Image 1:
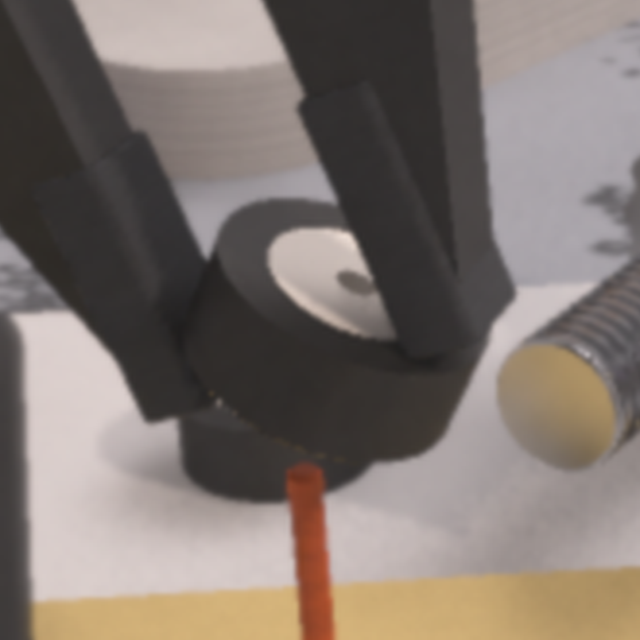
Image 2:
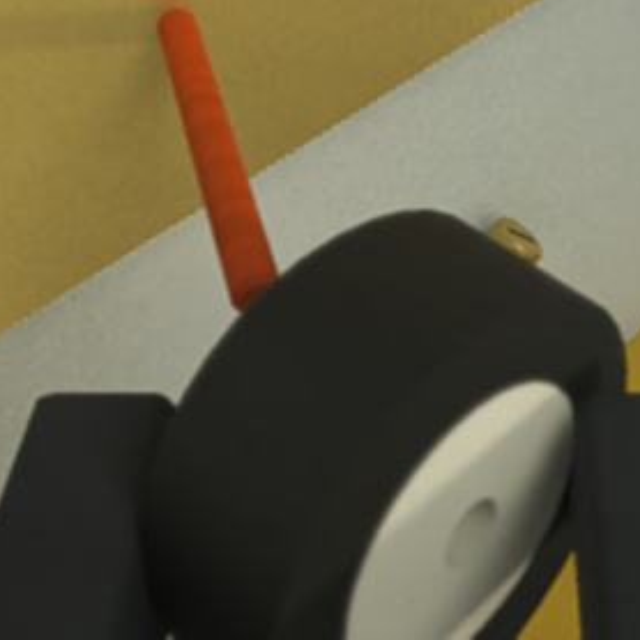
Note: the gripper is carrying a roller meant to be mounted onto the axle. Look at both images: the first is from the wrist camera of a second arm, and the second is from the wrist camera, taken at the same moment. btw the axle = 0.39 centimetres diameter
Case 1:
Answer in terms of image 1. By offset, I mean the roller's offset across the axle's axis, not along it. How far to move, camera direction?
1.4 mm away from the camera.
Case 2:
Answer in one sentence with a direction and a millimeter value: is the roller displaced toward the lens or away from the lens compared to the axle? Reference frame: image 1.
It is displaced 1.4 mm toward the lens.
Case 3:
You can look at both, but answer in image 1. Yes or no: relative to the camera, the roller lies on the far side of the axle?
No
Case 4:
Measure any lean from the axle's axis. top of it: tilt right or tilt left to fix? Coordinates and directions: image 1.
left
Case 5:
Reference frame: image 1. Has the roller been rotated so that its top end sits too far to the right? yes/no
yes
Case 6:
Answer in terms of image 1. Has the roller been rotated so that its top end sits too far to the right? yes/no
yes
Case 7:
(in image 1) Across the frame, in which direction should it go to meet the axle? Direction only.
left
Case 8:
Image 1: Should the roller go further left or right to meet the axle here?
left
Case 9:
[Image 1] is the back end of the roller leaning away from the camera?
no
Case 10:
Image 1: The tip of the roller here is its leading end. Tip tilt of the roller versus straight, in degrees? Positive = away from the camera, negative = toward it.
+10°
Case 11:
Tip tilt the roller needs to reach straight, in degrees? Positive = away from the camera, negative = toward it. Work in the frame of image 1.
-10°
